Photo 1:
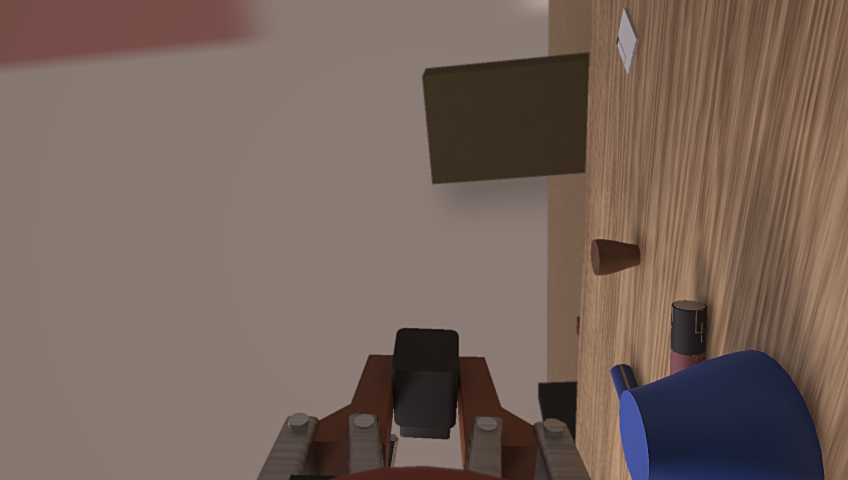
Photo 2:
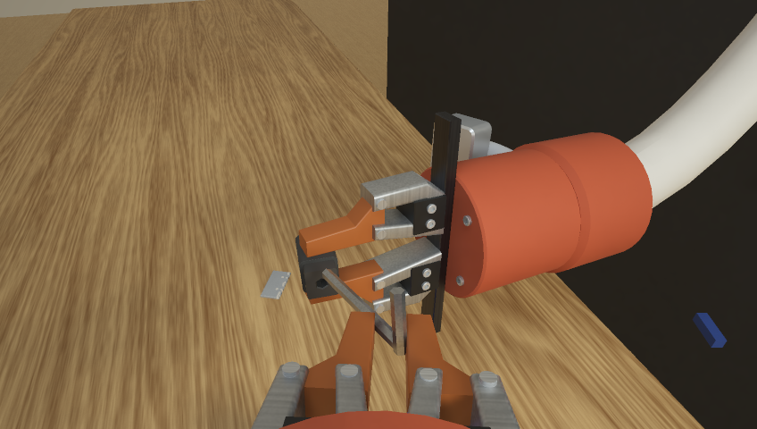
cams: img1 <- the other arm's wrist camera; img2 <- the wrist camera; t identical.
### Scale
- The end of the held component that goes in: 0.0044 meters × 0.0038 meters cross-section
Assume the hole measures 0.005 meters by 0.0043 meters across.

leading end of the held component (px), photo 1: (391, 437)
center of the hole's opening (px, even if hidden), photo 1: (426, 419)
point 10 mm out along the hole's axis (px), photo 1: (425, 441)
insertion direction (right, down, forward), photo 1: [0.00, -0.86, -0.52]
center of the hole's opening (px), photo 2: (322, 283)
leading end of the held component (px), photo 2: (326, 273)
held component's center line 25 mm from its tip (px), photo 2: (354, 300)
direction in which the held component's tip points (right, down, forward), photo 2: [-0.49, -0.30, 0.82]
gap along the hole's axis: 6.7 mm
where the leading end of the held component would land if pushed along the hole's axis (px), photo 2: (324, 263)
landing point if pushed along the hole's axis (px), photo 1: (390, 422)
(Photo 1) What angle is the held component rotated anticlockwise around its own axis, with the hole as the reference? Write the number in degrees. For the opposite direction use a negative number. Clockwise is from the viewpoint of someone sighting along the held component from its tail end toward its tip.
-1
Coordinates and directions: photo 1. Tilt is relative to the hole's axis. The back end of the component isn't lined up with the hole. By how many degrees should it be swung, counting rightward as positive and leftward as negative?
+10°
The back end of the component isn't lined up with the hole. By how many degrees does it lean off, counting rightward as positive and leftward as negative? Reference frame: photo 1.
-10°
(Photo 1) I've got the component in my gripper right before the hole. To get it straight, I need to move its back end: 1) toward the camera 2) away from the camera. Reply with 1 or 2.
2
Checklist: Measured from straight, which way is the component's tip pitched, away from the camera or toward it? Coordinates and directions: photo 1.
The tip is pitched 16° away from the camera.
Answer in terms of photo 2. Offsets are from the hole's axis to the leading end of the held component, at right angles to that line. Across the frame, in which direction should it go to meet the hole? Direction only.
left
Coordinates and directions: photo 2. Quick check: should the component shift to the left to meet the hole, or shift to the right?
It should shift to the left.
